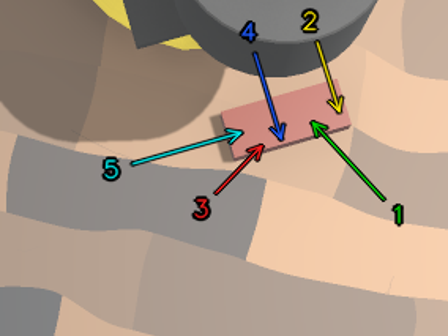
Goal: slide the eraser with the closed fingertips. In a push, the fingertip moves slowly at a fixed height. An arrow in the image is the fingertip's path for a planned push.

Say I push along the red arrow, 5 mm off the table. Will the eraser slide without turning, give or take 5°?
No
